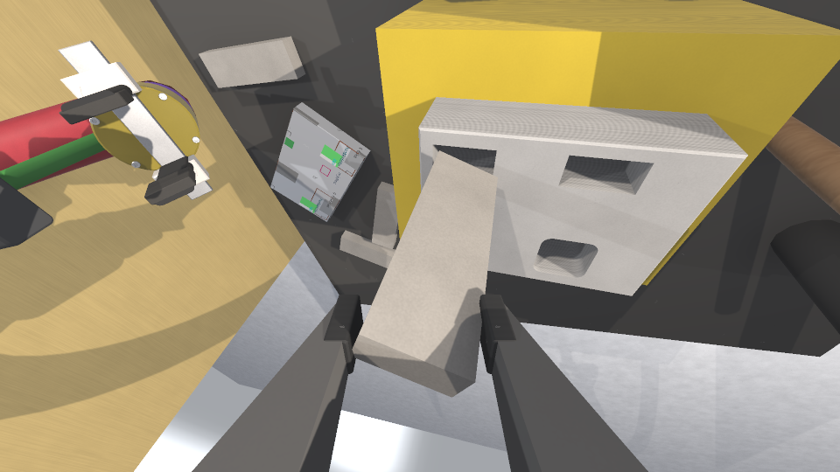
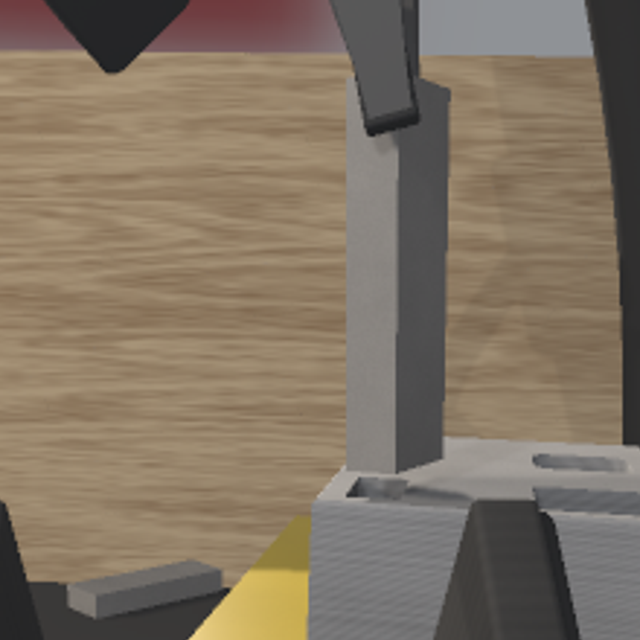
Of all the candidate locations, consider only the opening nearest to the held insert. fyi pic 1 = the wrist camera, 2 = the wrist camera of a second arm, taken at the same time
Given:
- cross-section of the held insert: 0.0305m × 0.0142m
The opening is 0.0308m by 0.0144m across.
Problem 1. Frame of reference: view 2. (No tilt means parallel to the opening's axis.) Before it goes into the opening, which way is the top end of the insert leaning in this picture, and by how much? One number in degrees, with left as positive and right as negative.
3°

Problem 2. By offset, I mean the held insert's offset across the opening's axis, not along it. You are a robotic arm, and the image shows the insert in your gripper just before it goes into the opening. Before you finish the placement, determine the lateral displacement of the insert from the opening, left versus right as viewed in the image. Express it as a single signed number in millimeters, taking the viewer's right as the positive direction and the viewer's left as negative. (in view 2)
+4.4 mm
